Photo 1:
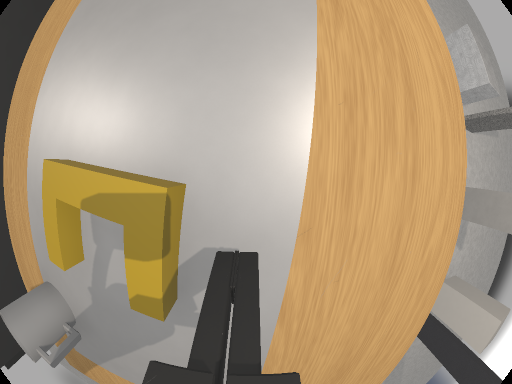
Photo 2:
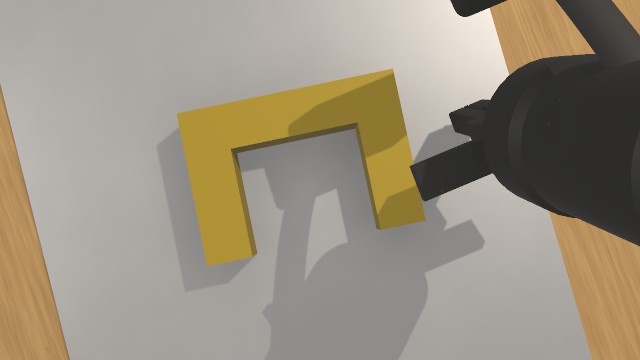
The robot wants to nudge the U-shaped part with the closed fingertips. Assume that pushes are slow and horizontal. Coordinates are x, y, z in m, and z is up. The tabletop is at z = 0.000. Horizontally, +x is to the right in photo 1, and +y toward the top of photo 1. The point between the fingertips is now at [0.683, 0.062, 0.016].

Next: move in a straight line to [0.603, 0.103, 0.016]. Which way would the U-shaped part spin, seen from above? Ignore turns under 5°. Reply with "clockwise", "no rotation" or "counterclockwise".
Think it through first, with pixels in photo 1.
The push goes from [237, 259] to [117, 190].
In photo 1, it goes mostly left.
The center of mass is at [96, 218].
The push's line passes above the center of mass.
Pushing left, above the center of mass, turns it counterclockwise.
Answer: counterclockwise
